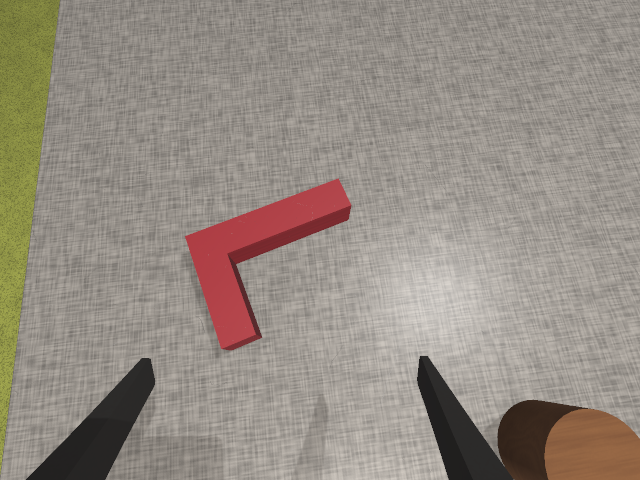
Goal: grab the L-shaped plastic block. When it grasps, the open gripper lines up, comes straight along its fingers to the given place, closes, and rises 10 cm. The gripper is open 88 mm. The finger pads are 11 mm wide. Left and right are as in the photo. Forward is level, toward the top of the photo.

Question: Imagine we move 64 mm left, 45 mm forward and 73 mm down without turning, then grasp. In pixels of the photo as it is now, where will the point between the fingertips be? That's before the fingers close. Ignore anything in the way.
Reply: (183, 281)

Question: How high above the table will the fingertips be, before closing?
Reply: 20 mm

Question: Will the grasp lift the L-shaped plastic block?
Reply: Yes

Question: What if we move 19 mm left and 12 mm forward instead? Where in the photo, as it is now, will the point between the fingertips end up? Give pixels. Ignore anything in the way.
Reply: (230, 332)

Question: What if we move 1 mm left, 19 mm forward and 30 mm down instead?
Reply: (290, 320)
